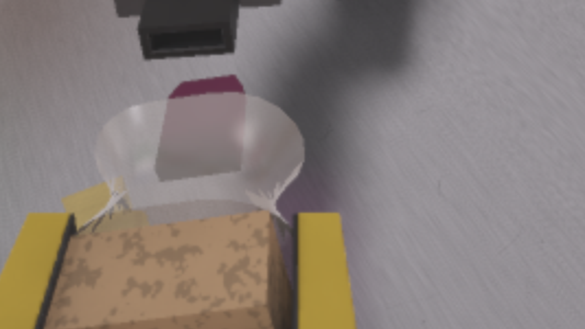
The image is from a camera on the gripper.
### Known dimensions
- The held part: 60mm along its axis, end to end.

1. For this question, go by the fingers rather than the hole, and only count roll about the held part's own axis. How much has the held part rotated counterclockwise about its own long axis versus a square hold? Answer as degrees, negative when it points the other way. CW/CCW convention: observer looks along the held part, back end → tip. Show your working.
Across its tip, its midline runs from [182, 87] to [236, 79]
Square in the fingers, that would run from [182, 83] to [236, 83]
So it's rolled about 10° counterclockwise
=> 10
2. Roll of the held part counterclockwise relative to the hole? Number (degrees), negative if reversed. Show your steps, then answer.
Across its tip, its midline runs from [182, 87] to [236, 79]
Matched to the hole, that would run from [182, 85] to [236, 81]
So it's rolled about 5° counterclockwise
=> 5
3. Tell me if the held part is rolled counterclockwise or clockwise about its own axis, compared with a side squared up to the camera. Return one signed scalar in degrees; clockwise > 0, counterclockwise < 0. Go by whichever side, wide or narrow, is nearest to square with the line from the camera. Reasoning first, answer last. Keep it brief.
Across its tip, its midline runs from [182, 87] to [236, 79]
Square to the camera, that would run from [182, 80] to [236, 86]
So it's rolled about 19° counterclockwise
=> -19
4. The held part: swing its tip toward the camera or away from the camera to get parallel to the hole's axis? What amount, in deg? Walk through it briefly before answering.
Tip at [209, 83]
30 mm back along its center line: [190, 224]
If it were straight, that would be at [189, 221]
The difference has a component of 2.8 px away from the camera
At about 4.51 px/mm, that's 2.8 / 4.51 = 0.6 mm
Its back end leans asin(0.6 / 30) = 1° that way, so its tip points toward the camera
=> away, 1°
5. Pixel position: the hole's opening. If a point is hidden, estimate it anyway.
[186, 41]
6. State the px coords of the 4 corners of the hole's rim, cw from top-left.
[148, 35], [220, 30], [223, 46], [151, 51]
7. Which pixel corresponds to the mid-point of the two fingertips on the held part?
[187, 255]
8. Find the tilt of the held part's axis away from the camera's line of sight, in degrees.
44°
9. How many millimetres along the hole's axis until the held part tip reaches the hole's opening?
10.9 mm
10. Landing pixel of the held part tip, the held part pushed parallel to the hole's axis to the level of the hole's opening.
[215, 45]
